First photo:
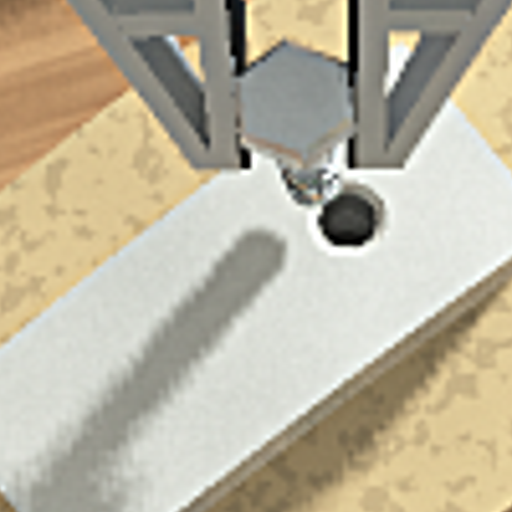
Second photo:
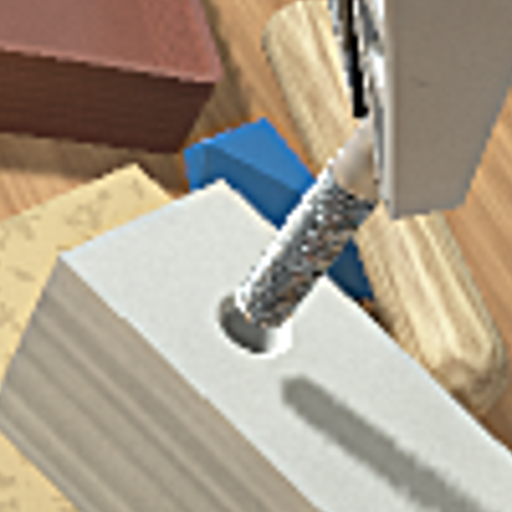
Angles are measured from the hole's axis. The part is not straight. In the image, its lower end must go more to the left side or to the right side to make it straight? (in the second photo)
right

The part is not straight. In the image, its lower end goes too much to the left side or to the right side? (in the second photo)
left

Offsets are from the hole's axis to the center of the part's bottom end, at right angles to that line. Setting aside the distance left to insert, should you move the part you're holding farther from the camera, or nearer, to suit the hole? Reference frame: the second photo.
Farther
